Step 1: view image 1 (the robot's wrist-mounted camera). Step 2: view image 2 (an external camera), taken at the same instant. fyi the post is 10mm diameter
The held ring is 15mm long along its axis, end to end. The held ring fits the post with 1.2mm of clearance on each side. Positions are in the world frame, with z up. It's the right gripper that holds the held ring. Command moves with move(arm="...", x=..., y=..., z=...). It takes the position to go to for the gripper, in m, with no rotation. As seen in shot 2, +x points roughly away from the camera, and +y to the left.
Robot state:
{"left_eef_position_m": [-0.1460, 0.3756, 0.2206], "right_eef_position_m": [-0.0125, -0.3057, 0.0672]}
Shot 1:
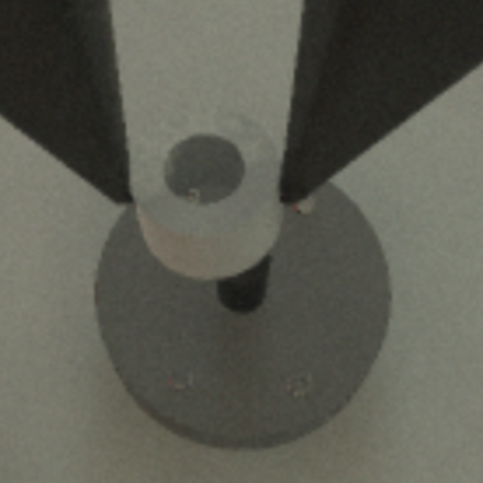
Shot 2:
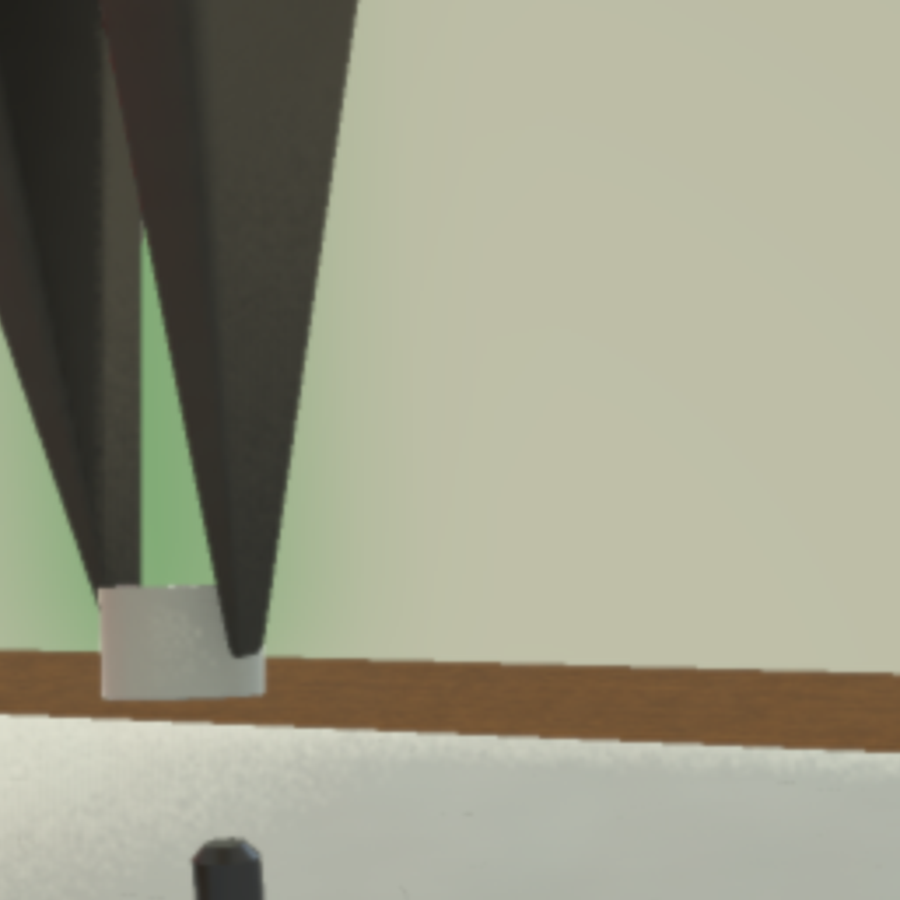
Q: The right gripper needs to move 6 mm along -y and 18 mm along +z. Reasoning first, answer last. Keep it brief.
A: Now at [-0.0125, -0.3057, 0.0672]
Move by [0.0000, -0.0060, 0.0180]
x: -0.0125 + 0.0000 = -0.0125
y: -0.3057 - 0.0060 = -0.3117
z: 0.0672 + 0.0180 = 0.0852
Answer: move(arm="right", x=-0.0125, y=-0.3117, z=0.0852)
